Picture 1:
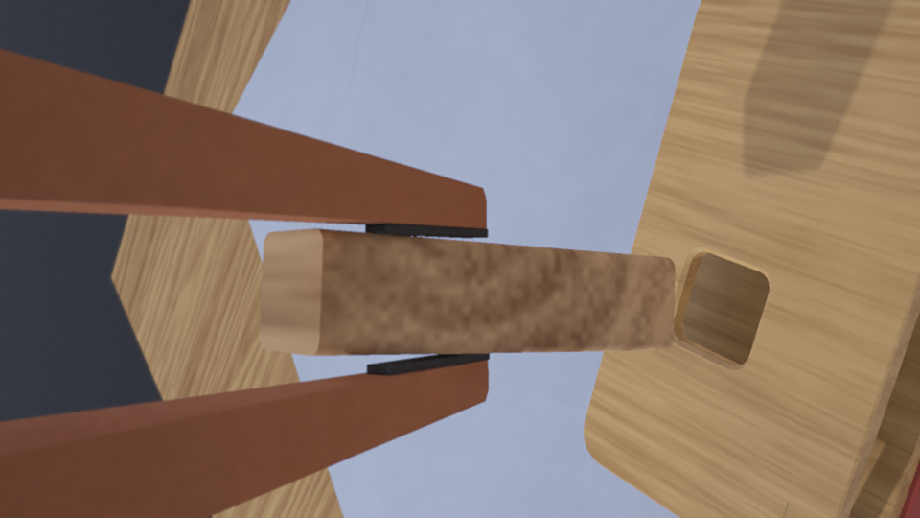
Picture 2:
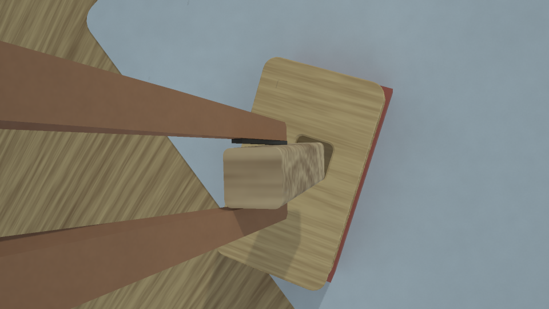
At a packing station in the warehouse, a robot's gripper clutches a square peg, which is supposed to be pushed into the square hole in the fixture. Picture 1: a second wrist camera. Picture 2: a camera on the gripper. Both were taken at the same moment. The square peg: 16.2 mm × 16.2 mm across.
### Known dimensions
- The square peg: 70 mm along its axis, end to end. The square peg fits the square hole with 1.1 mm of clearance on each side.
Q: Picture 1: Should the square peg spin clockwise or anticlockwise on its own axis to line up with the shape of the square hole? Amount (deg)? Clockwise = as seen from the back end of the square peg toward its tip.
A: 18° clockwise
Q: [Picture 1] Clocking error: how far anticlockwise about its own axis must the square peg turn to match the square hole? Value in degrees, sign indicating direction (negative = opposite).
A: -18
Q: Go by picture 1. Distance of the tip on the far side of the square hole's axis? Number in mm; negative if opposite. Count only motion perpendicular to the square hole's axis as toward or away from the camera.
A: 2
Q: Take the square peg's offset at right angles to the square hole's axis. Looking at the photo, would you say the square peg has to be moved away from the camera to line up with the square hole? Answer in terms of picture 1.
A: No
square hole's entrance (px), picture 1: (716, 307)
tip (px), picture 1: (637, 302)
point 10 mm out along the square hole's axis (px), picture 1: (683, 306)
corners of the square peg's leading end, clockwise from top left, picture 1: (605, 258), (675, 256), (673, 351), (603, 345)
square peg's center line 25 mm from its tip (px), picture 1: (536, 299)
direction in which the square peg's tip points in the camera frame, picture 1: [0.78, 0.05, 0.63]
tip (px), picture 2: (305, 161)
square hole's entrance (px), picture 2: (310, 158)
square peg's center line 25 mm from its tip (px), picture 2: (291, 166)
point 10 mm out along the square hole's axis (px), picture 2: (305, 159)
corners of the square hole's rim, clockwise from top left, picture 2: (297, 133), (334, 145), (322, 183), (286, 170)
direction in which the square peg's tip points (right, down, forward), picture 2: [0.27, -0.05, 0.96]
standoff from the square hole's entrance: 21 mm
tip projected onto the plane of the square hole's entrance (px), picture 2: (314, 159)
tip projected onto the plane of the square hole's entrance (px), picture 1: (708, 305)
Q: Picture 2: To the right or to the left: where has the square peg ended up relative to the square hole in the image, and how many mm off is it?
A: To the right, 2 mm
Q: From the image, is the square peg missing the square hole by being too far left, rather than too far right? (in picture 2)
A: No
